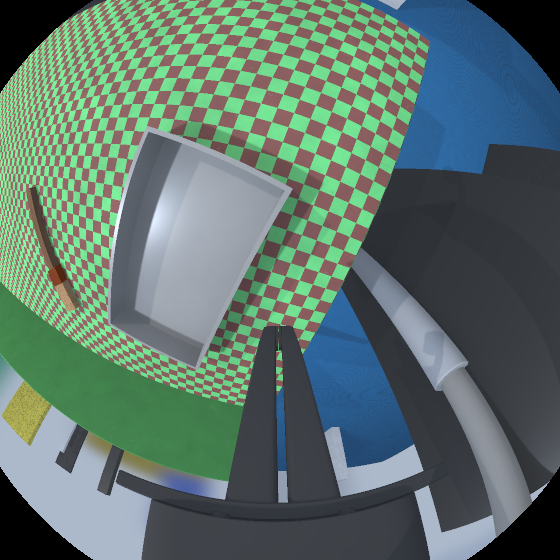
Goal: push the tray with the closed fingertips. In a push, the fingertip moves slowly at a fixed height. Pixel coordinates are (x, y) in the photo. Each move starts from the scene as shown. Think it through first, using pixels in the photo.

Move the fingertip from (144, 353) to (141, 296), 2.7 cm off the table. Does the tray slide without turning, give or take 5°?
Center of mass: (175, 263)
Looking along the push, its line passes 2.7 cm left of the center of mass.
Pushing on the left turns it clockwise.
Answer: No.

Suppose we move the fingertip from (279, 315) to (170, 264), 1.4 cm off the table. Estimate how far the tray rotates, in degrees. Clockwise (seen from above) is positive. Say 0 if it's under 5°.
Center of mass: (175, 263)
The line of the push goes through the center of mass.
That leaves almost no lever to turn it.
Answer: 0

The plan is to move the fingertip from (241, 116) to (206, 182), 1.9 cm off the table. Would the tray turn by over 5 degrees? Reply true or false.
Center of mass: (175, 263)
Looking along the push, its line passes 0.2 cm left of the center of mass.
That leaves almost no lever to turn it.
Answer: false

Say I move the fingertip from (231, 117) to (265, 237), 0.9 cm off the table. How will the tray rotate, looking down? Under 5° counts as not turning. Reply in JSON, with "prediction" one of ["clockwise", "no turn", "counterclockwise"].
Center of mass: (175, 263)
Looking along the push, its line passes 8.8 cm left of the center of mass.
Pushing on the left turns it clockwise.
Answer: {"prediction": "clockwise"}

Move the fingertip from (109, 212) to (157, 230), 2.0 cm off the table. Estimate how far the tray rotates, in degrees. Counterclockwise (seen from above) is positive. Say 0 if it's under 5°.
Center of mass: (175, 263)
Looking along the push, its line passes 3.0 cm left of the center of mass.
Pushing on the left turns it clockwise.
Answer: -16
